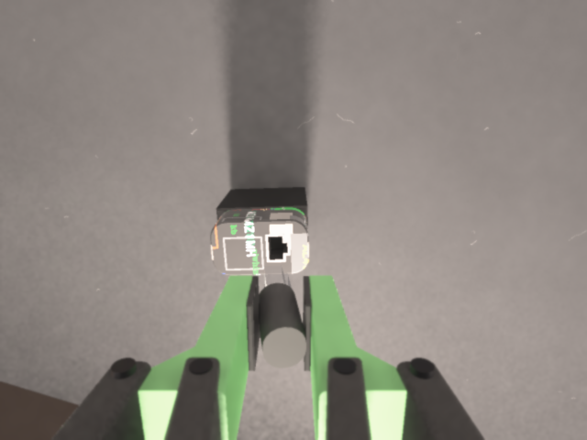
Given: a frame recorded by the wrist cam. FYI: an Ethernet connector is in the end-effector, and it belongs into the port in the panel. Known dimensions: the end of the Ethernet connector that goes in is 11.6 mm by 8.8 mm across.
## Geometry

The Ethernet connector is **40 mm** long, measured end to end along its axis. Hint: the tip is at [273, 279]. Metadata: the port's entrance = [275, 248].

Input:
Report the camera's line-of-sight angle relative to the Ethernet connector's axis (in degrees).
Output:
28°
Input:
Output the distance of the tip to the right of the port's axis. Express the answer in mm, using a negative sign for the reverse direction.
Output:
0.5
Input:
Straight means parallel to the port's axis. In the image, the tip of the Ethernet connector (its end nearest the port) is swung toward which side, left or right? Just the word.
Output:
left
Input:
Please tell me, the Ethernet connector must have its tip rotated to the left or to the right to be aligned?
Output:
To the right.
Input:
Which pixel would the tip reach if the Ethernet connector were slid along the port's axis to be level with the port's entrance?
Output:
[277, 244]
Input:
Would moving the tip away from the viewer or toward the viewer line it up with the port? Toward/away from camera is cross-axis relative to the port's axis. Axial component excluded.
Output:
Away
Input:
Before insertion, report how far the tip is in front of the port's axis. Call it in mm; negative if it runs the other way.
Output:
2.1
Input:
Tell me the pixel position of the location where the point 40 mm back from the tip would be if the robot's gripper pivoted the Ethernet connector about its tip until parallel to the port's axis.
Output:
[265, 344]
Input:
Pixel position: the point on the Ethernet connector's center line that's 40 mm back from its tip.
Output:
[284, 347]
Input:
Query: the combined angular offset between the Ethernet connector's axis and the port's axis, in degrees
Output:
8°
